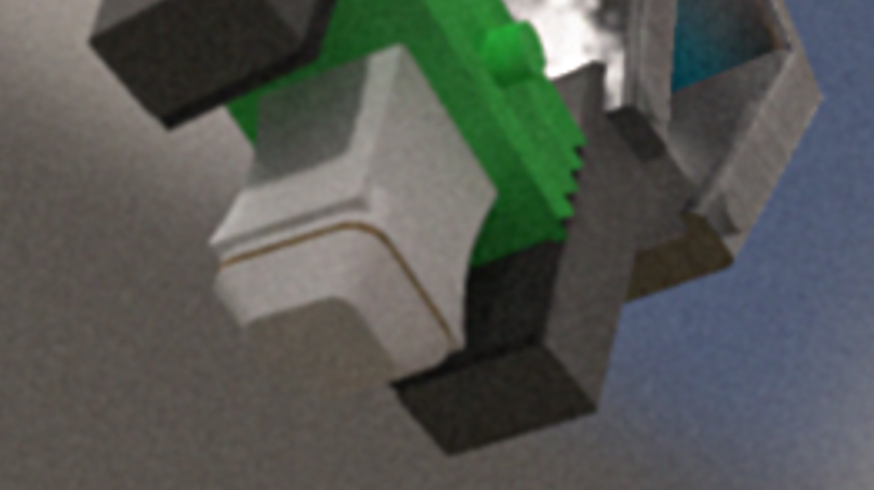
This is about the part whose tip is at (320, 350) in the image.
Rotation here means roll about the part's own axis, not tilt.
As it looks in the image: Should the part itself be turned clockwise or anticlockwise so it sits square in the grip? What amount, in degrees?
Anticlockwise, 5°
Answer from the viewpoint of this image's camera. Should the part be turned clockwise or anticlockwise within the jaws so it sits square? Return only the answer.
Anticlockwise
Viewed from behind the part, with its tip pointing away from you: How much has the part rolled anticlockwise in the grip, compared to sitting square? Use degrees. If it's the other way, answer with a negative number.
5
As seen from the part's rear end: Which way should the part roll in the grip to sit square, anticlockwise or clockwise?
Clockwise
